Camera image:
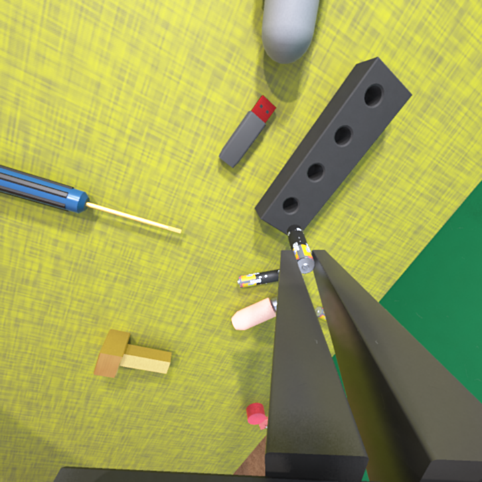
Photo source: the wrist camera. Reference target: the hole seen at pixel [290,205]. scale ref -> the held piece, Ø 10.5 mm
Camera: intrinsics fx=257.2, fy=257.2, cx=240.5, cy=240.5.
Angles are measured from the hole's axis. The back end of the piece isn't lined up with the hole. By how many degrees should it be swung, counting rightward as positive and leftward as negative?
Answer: +11°
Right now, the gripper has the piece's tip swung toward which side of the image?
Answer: Right
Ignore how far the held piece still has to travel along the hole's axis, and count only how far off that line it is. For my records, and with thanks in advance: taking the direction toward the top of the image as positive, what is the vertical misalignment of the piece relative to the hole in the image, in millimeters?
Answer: -14.4 mm
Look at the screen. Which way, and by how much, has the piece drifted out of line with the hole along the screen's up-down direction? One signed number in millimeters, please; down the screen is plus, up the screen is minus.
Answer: +14.4 mm
